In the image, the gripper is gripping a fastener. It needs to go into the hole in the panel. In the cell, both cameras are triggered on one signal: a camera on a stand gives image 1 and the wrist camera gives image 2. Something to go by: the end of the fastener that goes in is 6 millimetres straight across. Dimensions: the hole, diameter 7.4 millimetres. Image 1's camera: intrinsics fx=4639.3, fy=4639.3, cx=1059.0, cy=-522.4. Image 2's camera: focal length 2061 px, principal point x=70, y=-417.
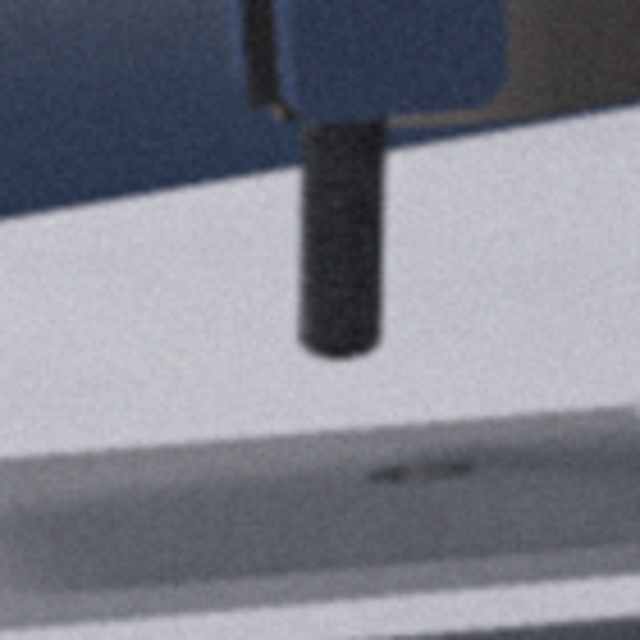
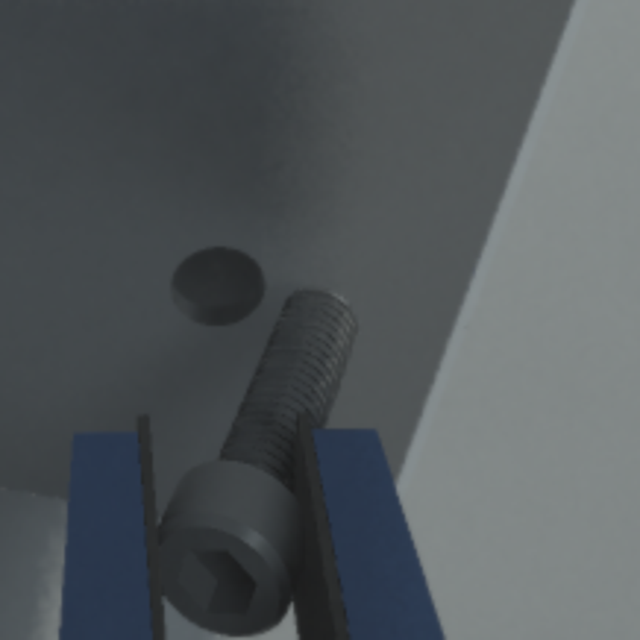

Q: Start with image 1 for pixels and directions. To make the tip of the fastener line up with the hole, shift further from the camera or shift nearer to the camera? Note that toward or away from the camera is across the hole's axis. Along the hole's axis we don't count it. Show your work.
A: Image 1: tip at x=339, y=341, hole at x=421, y=472
Image 2: tip at x=321, y=318, hole at x=218, y=286
Let g be the gap along the axis, d the offset away from image 1's camera, and s the offset to the right in image 1
s ≈ -5.0 mm
In image 1 it looks 9.3 mm out along the axis: 0.98 g + 0.18 d = 9.3
In image 2 it looks 7.3 mm across the axis (right is positive): 0.94 d - 0.35 s = 7.3
Solving: g = 8.4 mm, d = 5.9 mm
Answer: nearer
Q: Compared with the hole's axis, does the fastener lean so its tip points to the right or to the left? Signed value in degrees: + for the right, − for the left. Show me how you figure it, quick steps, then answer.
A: Tip at x=339, y=341
10 mm back along its center line: x=342, y=212
If it were straight, that would be at x=331, y=196
The difference has a component of 10.2 px to the right
At about 14.75 px/mm, that's 10.2 / 14.75 = 0.7 mm
Its back end leans asin(0.7 / 10) = 4° that way, so its tip points to the left
Answer: -4
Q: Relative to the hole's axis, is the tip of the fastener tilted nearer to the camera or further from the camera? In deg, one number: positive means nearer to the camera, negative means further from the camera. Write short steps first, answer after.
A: If it were straight, the fastener would be seen about 81° from end-on
It's seen about 60° from end-on
Its back end leans 81 - 60 = 21° nearer to the camera, so its tip points further from the camera
Answer: -21
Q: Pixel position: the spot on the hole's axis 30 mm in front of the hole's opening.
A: x=396, y=30
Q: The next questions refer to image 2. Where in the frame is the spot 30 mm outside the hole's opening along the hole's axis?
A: x=257, y=585
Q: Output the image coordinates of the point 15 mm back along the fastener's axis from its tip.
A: x=268, y=452
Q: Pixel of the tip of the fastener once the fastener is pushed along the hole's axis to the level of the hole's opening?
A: x=307, y=247
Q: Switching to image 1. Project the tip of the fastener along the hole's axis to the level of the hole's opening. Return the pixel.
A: x=346, y=462
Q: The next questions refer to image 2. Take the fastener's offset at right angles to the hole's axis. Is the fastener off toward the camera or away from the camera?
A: toward the camera
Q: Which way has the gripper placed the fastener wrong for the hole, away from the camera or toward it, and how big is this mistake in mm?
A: Toward the camera, 2.4 mm.
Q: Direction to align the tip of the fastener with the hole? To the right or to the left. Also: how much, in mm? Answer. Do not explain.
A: 7.4 mm left
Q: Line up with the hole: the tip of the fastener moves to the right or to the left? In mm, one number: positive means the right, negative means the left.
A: -7.4
